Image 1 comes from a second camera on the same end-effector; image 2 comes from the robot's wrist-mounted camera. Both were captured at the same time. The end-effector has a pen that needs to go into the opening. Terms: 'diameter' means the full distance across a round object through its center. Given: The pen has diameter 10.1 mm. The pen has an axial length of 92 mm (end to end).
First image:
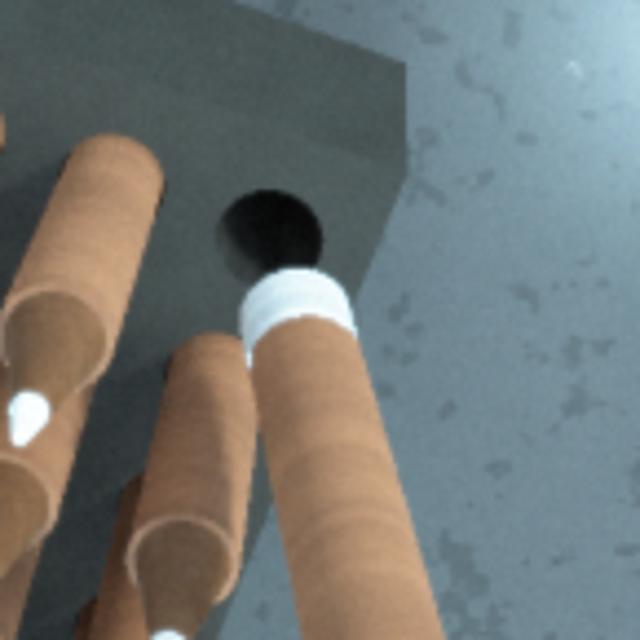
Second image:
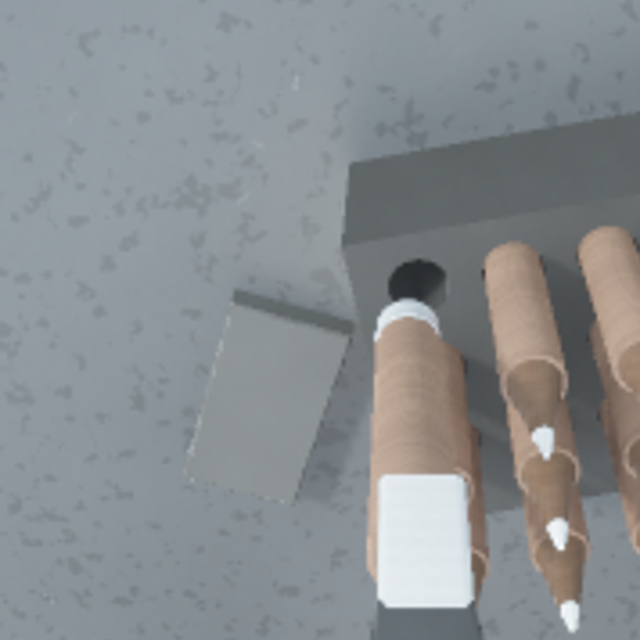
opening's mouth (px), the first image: [269, 240]
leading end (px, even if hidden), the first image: [292, 311]
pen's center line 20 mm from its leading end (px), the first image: [321, 429]
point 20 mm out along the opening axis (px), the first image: [257, 320]
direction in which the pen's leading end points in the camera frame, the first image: [-0.14, -0.59, 0.79]
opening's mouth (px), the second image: [418, 287]
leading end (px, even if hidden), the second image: [407, 328]
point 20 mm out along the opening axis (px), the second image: [420, 345]
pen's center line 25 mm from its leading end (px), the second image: [409, 385]
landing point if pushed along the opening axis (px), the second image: [407, 274]
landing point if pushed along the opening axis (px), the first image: [301, 236]
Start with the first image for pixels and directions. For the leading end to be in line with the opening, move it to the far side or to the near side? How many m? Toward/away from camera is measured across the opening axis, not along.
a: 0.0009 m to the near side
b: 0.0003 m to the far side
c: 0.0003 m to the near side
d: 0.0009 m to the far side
d
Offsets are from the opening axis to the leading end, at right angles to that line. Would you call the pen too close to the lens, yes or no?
Yes
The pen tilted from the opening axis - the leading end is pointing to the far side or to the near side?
near side
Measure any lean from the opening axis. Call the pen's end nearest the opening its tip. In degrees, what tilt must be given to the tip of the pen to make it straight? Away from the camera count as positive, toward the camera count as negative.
+4.7°
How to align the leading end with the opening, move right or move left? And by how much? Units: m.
0.0031 m left
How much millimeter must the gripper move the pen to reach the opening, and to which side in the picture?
3.1 mm to the left
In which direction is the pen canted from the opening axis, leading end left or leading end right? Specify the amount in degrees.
10.1 deg left
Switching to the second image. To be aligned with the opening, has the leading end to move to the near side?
no
